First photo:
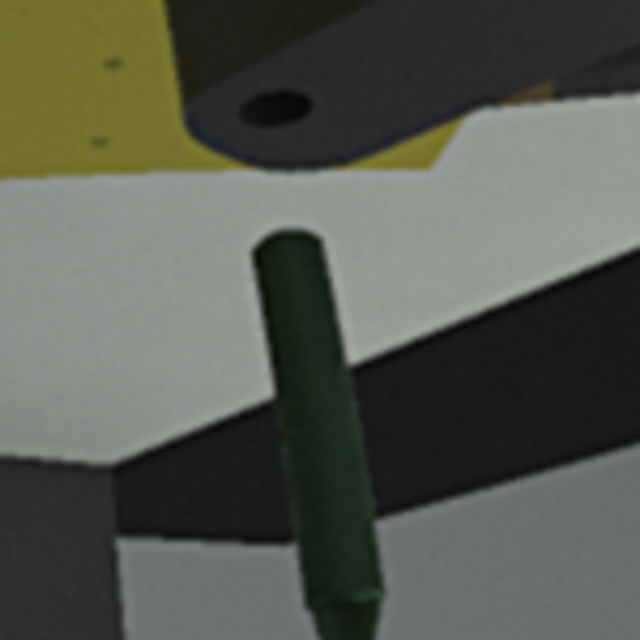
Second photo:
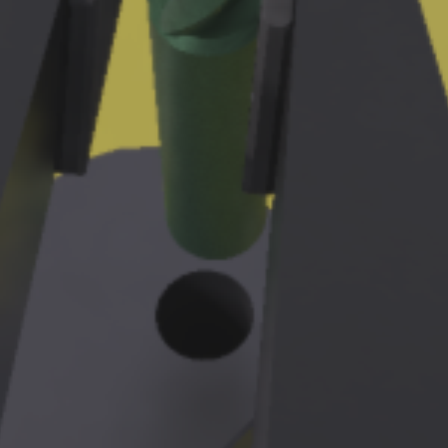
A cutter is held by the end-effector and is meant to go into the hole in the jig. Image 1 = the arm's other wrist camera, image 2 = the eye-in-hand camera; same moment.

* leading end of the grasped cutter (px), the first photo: (286, 243)
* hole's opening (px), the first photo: (276, 109)
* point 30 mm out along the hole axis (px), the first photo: (316, 350)
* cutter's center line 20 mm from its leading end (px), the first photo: (315, 405)
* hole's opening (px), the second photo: (204, 314)
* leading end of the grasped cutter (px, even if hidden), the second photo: (216, 215)
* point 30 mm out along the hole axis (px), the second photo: (199, 152)
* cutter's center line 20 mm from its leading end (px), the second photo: (213, 123)
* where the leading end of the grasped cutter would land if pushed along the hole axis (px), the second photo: (218, 300)
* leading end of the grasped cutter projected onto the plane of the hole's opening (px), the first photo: (264, 115)
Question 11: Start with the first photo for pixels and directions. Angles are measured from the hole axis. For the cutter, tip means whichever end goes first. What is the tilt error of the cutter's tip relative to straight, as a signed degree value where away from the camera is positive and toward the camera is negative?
+6.7°
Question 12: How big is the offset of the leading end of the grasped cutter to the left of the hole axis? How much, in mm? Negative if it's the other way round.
+1.5
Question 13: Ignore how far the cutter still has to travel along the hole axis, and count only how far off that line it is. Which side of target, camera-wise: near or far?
Far.
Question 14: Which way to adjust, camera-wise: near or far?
Near.
